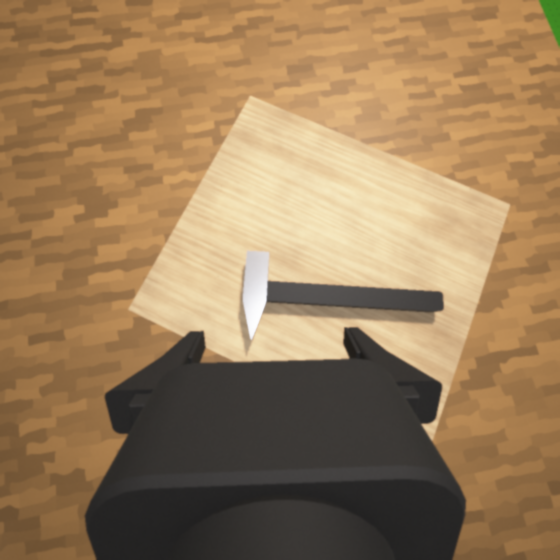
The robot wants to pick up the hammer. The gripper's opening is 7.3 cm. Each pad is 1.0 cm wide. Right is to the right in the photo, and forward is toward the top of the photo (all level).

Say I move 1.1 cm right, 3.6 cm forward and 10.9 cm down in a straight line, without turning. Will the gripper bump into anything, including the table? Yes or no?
No
